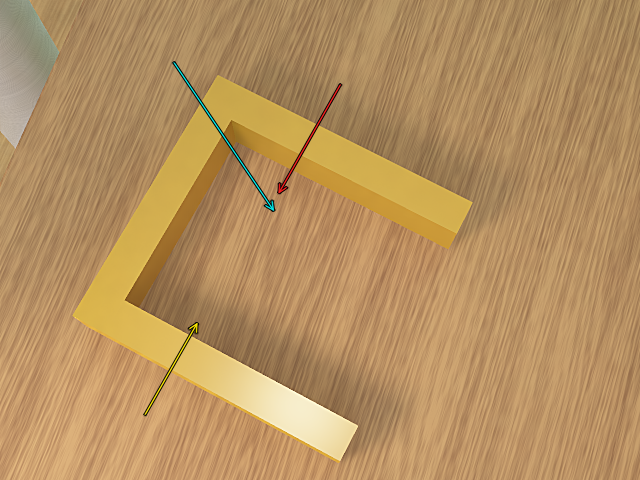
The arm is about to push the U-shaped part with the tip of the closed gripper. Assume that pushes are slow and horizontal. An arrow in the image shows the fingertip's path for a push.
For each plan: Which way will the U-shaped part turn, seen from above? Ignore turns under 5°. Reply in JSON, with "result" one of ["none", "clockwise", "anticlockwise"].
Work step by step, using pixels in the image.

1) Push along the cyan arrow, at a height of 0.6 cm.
Center of mass: (247, 250)
Path: (174, 62) to (273, 209)
Looking along the push, its line passes 2.4 cm left of the center of mass.
Pushing on the left turns it clockwise.
Answer: {"result": "clockwise"}
